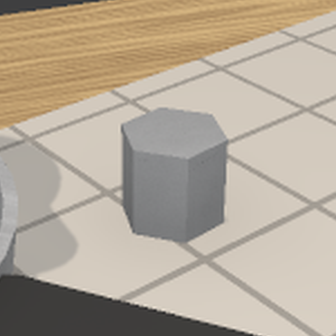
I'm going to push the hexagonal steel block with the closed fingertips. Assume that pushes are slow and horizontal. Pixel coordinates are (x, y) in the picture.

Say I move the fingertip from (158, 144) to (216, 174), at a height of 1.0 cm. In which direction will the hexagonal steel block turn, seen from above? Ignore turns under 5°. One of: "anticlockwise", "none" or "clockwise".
clockwise
